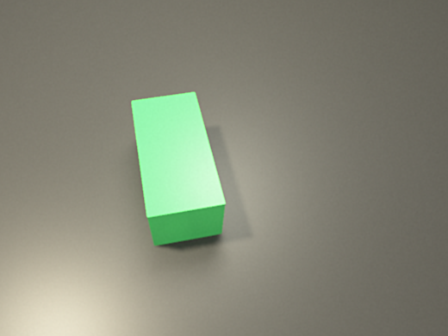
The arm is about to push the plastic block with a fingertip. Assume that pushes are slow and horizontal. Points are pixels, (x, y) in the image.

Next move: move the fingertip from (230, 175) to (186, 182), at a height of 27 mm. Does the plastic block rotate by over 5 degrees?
Yes.
